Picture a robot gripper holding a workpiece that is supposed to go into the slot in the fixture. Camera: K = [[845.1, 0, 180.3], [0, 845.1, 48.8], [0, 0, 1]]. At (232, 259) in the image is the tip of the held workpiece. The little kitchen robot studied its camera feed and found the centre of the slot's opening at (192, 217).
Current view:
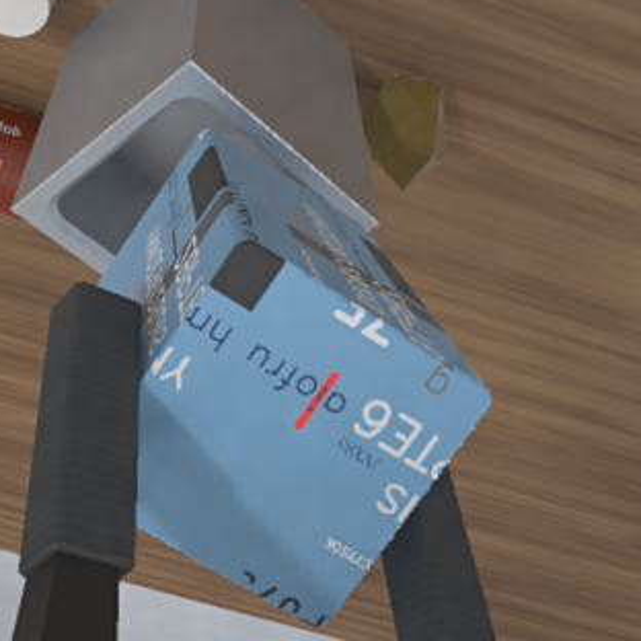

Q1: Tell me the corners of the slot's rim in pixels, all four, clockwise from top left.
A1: (45, 211), (190, 95), (342, 223), (193, 319)

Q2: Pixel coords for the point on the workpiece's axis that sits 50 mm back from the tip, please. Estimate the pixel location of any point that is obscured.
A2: (272, 400)

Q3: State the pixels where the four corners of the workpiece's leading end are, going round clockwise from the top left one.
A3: (206, 126), (368, 230), (258, 385), (96, 287)

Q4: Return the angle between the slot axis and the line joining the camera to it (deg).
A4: 43°

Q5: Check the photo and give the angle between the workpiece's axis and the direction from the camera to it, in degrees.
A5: 23°

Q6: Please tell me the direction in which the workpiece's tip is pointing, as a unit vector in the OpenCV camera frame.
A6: [-0.05, -0.14, 0.99]

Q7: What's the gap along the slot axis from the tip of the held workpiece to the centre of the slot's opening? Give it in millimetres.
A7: 17.8 mm

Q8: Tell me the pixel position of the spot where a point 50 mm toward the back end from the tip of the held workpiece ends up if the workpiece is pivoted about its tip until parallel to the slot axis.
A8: (225, 514)

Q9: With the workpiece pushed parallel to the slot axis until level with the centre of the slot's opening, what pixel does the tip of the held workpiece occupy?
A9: (234, 197)

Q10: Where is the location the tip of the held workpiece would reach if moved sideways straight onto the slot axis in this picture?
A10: (186, 279)

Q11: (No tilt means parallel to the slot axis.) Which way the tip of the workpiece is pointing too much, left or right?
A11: It points too much to the left.

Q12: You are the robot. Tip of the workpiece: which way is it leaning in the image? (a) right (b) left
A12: b

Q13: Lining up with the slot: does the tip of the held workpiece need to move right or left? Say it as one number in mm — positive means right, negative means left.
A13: -8.8

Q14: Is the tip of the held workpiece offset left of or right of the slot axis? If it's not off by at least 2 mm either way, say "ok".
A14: right

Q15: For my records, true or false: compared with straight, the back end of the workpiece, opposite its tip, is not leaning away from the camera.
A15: True

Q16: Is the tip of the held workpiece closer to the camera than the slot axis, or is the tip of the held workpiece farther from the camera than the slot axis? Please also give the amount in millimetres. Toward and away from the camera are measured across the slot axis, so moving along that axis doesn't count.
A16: closer, 6.5 mm

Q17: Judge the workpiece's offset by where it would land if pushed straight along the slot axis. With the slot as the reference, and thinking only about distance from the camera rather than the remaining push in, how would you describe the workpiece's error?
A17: Closer to the camera than the target

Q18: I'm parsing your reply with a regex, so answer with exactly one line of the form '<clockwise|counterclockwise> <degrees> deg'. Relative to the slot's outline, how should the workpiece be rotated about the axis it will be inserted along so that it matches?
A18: clockwise 11 deg

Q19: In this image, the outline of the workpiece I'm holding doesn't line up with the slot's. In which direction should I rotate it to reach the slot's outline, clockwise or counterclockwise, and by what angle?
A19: Clockwise, 11°.
